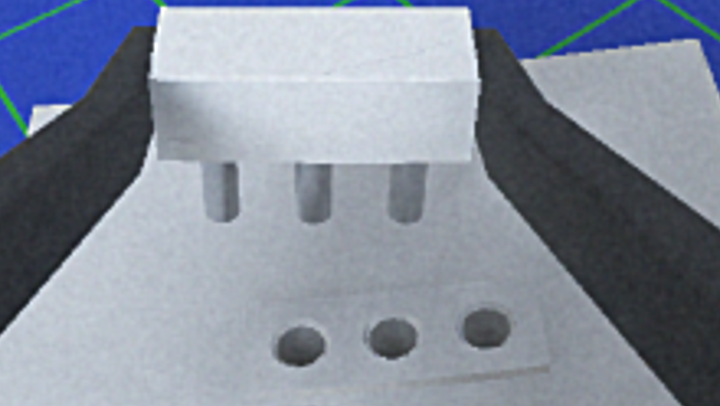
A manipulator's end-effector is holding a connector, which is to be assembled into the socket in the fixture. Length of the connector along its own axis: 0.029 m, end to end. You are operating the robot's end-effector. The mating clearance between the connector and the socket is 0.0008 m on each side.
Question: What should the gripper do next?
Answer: Swing the connector's back end 7° to the left, pivoting on its leading end. Shift the connector 7.5 mm to the right and 14.7 mm nearer to the camera. Then push it straight in.

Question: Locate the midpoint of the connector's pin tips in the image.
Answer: [313, 210]

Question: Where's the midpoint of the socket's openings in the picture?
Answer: [393, 335]

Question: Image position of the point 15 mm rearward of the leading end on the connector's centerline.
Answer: [314, 128]

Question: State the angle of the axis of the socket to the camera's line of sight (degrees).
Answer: 35

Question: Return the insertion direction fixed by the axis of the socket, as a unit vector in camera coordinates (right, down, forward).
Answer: [0.12, 0.81, 0.57]

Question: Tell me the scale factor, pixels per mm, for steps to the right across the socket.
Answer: 7.8

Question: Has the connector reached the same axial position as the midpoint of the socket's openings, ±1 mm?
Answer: No

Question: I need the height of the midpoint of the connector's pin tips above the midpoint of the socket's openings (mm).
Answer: 10.0

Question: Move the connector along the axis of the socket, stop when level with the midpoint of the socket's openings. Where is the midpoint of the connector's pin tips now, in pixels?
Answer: [322, 257]

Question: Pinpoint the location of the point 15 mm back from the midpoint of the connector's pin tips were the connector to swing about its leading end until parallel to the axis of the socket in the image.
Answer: [299, 131]
